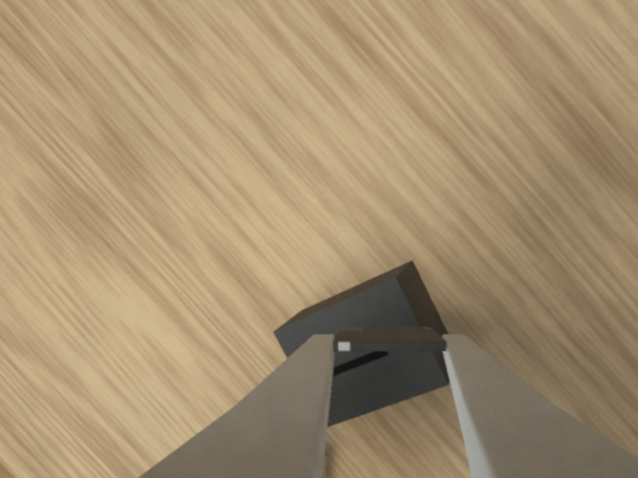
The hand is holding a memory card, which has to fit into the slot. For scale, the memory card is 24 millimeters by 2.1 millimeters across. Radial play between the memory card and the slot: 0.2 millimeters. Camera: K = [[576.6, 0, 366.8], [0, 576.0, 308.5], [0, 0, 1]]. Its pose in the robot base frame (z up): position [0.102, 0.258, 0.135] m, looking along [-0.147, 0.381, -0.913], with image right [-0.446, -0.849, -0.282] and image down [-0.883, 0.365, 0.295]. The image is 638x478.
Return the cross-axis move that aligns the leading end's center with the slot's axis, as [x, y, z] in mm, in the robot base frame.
[-6.4, 16.5, 0.0]
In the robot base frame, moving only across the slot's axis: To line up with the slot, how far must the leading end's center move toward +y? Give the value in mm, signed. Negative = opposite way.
16.5
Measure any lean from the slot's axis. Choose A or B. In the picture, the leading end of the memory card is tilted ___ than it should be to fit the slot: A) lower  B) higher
A
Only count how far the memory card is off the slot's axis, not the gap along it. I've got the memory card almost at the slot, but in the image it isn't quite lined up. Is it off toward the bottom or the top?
top
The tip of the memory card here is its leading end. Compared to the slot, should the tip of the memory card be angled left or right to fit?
Right.
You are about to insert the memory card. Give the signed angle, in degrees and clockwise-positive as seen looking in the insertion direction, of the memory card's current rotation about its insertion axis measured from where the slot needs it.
+26°
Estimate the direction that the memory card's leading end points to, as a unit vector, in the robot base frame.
[-0.09, 0.36, -0.93]
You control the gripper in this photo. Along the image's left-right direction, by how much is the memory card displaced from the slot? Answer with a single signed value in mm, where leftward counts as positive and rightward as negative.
-11.6 mm
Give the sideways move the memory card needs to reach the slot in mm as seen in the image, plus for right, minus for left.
-11.6 mm
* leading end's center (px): [385, 331]
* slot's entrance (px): [350, 365]
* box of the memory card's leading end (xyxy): [340, 327, 430, 335]
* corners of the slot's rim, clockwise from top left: [313, 375], [384, 347], [388, 355], [317, 382]
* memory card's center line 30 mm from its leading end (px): [389, 345]
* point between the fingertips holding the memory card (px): [388, 340]
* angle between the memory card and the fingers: 20°
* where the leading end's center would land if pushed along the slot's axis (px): [389, 325]
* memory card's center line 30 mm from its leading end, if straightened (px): [350, 376]
